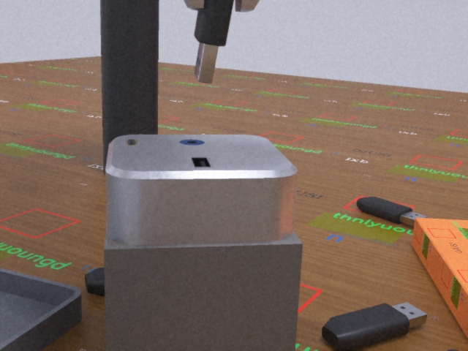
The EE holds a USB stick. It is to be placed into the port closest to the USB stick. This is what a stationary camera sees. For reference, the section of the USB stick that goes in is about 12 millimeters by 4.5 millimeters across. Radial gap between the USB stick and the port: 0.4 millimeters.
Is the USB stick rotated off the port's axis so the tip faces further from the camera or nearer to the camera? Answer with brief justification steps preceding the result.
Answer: If it were straight, the USB stick would be seen about 83° from end-on
It's seen about 80° from end-on
Its tail end leans 83 - 80 = 3° nearer to the camera, so its tip points further from the camera
=> further
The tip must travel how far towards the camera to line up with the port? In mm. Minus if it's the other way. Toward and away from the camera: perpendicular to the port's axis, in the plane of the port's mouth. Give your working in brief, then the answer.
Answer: Tip at (202, 79), port at (200, 162)
Gap along the axis ≈ 27.6 mm
Pushed straight in, it lands at (200, 163)
Its miss has a component of 0.7 px nearer to the camera
Scale that way ≈ 0.76 px/mm
Offset = 0.7 / 0.76 = 0.9 mm
=> -0.9
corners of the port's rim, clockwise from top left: (191, 157), (206, 157), (211, 167), (194, 167)
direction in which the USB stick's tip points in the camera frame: [-0.19, 0.93, 0.32]
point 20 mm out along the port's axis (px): (202, 102)
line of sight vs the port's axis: 75°
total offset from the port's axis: 0.9 mm
